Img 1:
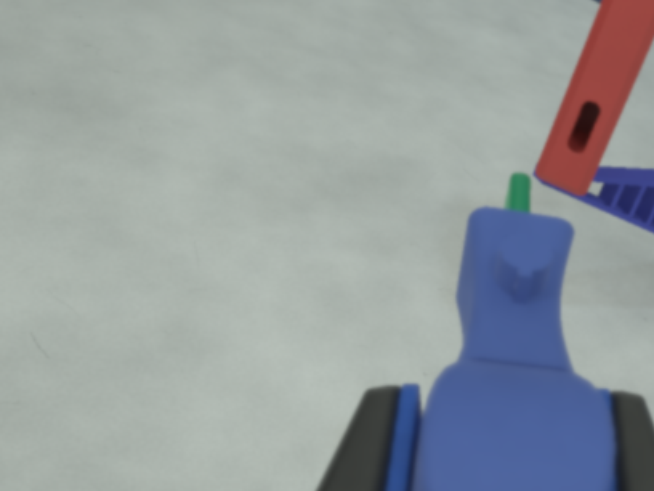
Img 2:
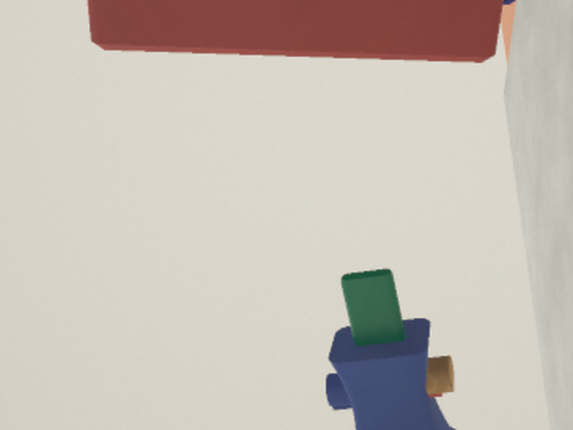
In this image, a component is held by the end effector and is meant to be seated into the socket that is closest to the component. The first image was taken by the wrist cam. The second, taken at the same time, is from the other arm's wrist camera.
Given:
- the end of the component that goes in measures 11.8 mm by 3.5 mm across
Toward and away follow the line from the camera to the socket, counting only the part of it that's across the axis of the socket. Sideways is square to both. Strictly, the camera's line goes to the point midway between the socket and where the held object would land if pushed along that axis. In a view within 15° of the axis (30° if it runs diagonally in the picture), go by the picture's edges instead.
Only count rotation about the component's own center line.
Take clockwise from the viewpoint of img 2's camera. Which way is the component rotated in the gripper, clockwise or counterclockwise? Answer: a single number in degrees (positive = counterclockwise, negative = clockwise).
8.0

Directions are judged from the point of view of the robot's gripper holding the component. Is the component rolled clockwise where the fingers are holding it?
yes

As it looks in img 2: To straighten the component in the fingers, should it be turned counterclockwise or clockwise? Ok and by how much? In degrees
clockwise, 8.0 degrees
